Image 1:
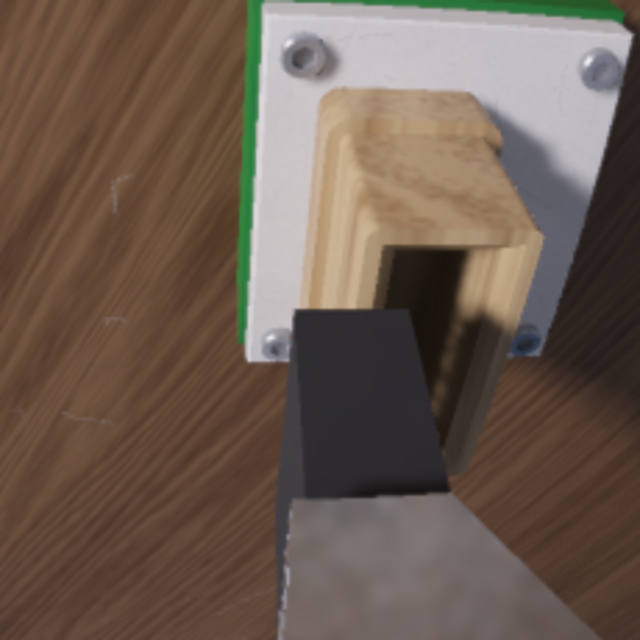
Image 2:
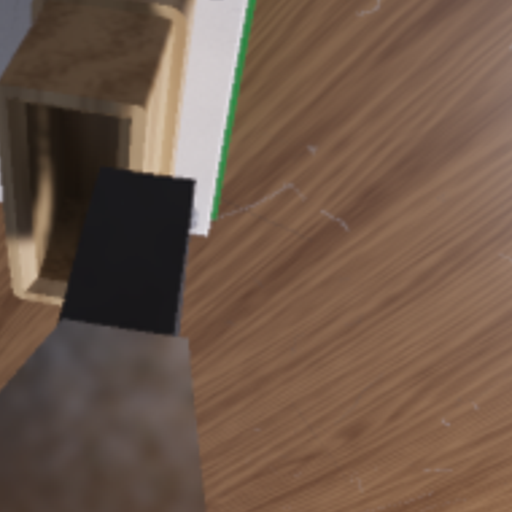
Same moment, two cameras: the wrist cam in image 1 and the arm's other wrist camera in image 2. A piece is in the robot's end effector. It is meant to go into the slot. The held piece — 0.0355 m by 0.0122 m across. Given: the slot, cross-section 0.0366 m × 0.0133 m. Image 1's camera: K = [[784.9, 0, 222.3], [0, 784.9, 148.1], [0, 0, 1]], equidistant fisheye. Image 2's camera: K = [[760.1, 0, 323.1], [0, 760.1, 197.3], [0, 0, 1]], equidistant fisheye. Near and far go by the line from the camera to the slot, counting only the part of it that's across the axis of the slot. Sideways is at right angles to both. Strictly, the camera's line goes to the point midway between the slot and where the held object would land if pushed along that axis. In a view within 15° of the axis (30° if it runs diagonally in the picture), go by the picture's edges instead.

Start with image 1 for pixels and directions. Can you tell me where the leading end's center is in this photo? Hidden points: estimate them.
[334, 418]
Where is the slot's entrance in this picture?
[425, 373]
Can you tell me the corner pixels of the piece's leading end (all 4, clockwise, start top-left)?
[298, 309], [401, 309], [361, 500], [279, 500]
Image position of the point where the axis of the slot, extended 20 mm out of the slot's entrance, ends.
[458, 498]
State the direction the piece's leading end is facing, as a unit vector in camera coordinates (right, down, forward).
[0.03, -0.48, 0.88]
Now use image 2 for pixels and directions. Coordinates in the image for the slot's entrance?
[69, 215]
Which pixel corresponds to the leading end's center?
[144, 263]
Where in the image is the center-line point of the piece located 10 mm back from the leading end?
[133, 319]
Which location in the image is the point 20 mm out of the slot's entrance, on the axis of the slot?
[35, 322]
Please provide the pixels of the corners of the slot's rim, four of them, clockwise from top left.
[21, 111], [116, 126], [111, 299], [34, 286]
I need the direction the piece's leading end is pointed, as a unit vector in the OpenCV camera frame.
[-0.02, -0.68, 0.73]
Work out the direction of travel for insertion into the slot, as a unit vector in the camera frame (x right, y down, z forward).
[0.00, -0.68, 0.73]
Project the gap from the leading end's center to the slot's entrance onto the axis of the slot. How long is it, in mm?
7.1 mm
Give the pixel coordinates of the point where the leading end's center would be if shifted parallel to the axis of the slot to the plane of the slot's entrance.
[151, 227]
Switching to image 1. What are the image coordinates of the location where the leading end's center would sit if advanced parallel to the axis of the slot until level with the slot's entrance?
[328, 376]
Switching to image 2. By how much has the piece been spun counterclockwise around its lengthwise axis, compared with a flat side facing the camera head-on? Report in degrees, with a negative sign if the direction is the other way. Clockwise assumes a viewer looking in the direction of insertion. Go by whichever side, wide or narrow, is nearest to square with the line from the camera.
+5
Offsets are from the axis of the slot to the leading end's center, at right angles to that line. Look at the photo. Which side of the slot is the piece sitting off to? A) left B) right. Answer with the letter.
B
